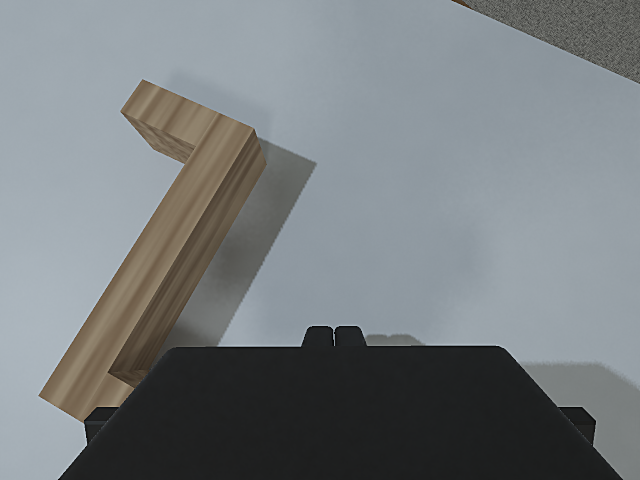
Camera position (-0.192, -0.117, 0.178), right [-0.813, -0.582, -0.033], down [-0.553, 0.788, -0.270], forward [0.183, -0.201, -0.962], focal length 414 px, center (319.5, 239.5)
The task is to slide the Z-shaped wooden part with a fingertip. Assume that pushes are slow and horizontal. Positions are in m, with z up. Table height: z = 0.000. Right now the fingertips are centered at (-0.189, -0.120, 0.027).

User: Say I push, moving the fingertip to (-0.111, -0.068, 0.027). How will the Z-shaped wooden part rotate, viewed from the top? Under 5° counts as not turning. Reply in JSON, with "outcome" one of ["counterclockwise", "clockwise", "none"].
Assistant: {"outcome": "clockwise"}

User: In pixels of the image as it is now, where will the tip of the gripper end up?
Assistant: (73, 336)

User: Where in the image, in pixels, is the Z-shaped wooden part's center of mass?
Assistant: (171, 260)

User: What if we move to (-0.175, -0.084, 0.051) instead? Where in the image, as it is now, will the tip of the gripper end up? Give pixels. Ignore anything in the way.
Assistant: (220, 418)

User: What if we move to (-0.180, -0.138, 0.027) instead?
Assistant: (339, 289)
